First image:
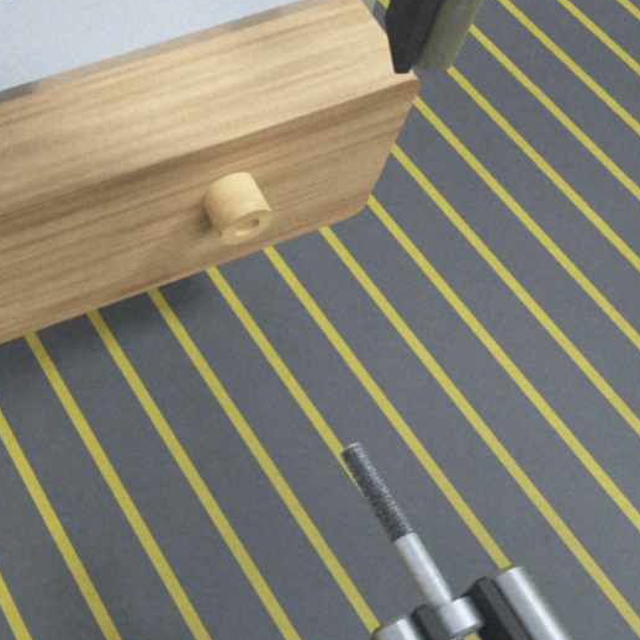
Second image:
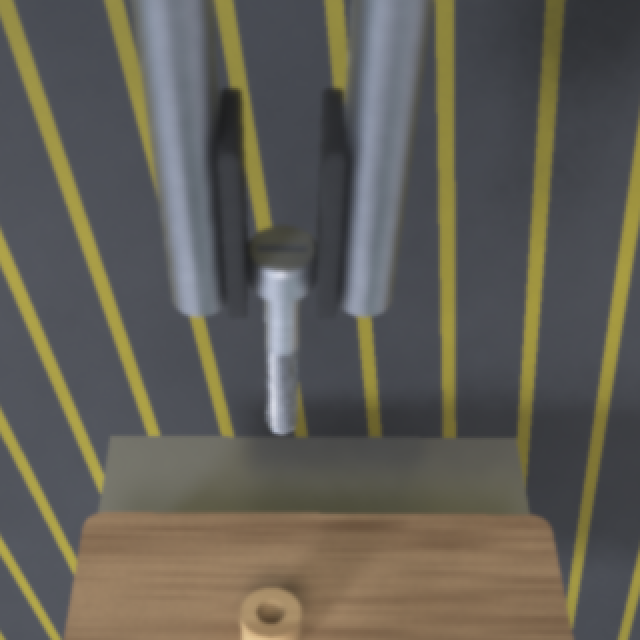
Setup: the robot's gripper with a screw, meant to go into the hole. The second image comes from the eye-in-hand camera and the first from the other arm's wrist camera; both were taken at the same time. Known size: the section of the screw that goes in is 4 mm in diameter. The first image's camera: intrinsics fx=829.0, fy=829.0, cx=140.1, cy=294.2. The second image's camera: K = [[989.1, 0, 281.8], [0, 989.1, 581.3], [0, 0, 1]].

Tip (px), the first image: [350, 449]
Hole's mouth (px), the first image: [247, 227]
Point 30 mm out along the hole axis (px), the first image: [327, 374]
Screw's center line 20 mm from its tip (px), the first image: [421, 567]
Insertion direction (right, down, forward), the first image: [-0.38, -0.83, 0.41]
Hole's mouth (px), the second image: [270, 612]
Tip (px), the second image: [282, 422]
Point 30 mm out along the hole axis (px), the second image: [268, 491]
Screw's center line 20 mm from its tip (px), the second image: [282, 315]
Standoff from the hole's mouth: 4.2 cm
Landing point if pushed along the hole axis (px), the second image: [283, 605]
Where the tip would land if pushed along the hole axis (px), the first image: [235, 235]
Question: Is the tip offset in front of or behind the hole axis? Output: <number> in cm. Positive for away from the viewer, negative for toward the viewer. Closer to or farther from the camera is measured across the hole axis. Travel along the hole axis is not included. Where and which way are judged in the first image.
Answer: 0.1
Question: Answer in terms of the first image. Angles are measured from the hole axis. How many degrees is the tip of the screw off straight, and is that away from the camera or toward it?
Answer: 8°, away from the camera
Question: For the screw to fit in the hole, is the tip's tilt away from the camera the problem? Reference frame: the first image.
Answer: Yes
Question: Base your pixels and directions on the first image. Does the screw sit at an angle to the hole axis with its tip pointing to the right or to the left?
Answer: Left
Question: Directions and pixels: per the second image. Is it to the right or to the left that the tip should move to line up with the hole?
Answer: Left
